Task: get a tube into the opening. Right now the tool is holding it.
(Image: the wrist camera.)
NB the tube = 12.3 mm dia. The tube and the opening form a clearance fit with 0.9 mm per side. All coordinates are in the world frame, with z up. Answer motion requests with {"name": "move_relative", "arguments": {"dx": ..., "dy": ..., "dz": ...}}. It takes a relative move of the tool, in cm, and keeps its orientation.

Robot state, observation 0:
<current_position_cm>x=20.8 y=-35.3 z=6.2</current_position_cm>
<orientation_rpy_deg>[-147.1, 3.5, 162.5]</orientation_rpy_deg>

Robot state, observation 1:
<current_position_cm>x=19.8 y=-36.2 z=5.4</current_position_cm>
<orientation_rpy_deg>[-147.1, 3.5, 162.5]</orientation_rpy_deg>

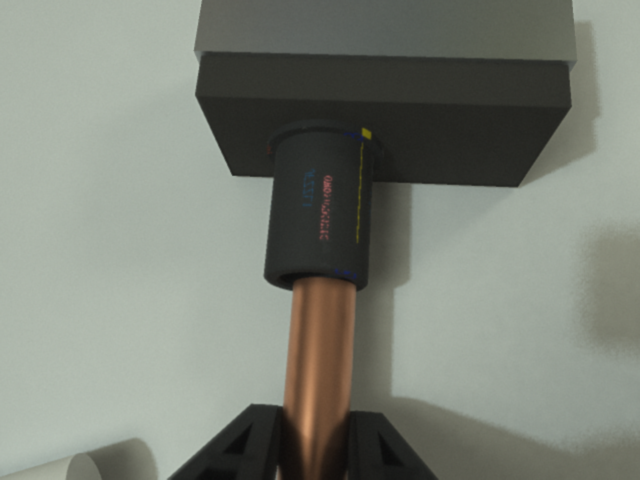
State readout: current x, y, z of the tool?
x=19.8 y=-36.2 z=5.4
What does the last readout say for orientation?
[-147.1, 3.5, 162.5]
